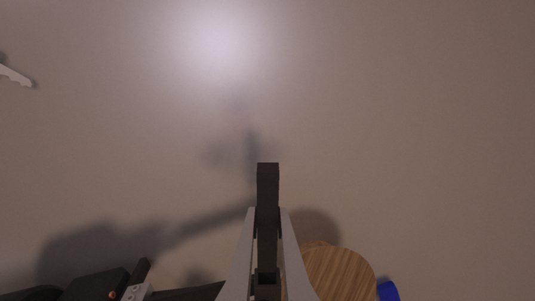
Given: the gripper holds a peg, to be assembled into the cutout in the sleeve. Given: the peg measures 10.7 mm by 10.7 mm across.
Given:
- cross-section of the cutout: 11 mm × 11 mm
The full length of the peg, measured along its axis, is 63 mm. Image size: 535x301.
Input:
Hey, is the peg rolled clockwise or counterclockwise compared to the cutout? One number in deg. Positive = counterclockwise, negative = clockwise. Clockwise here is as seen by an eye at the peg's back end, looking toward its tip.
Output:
-2
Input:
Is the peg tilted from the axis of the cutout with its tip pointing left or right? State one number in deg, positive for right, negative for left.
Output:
0
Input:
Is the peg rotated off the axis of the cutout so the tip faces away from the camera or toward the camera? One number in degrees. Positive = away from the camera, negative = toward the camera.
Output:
3
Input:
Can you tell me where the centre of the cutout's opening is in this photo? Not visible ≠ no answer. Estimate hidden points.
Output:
[267, 276]
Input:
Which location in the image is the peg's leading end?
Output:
[267, 264]
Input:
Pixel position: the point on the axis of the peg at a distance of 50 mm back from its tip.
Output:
[267, 191]
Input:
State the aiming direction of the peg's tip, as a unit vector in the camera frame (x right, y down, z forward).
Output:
[-0.01, 0.91, 0.42]
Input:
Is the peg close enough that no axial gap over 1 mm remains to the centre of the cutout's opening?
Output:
No
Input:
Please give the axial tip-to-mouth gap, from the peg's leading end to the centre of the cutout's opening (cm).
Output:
0.72 cm
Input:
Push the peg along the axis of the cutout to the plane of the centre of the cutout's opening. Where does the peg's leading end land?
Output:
[266, 274]
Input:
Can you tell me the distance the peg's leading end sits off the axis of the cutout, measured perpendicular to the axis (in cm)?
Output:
0.19 cm
